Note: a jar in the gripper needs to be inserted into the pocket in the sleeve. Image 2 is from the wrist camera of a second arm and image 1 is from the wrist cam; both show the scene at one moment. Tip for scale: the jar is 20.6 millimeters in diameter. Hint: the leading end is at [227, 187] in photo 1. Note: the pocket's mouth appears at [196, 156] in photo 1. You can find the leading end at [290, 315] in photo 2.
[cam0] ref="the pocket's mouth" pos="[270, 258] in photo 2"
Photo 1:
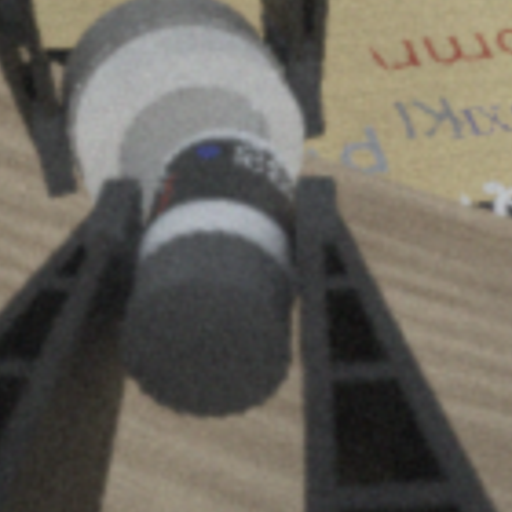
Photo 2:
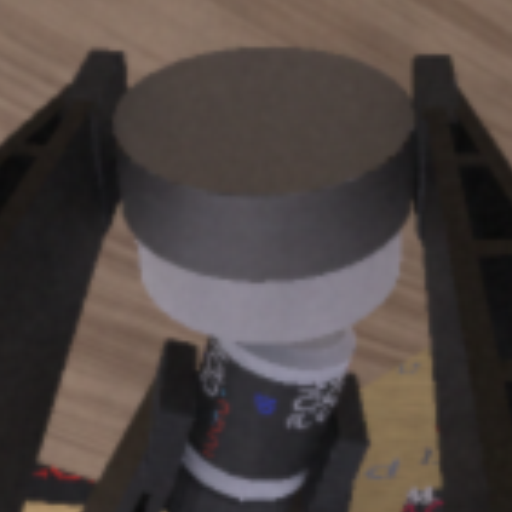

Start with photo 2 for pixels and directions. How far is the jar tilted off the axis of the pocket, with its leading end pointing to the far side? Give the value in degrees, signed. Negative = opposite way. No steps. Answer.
6

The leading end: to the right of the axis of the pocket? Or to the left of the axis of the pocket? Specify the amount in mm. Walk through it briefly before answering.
Leading end at [290, 315], pocket at [270, 258]
Gap along the axis ≈ 10.7 mm
Pushed straight in, it lands at [288, 258]
Its miss has a component of 18.2 px right
Scale that way ≈ 7.26 px/mm
Offset = 18.2 / 7.26 = 2.5 mm
Answer: Right, 2.5 mm

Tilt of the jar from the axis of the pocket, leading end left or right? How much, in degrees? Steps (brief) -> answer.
Leading end at [290, 315]
30 mm back along its center line: [241, 458]
If it were straight, that would be at [297, 449]
The difference has a component of 56.0 px left
At about 6.37 px/mm, that's 56.0 / 6.37 = 8.8 mm
Its back end leans asin(8.8 / 30) = 17° that way, so its leading end points right
Answer: Right, 17°
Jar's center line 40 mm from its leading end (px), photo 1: [207, 338]
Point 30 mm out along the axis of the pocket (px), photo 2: [278, 405]
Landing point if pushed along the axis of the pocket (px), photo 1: [211, 153]
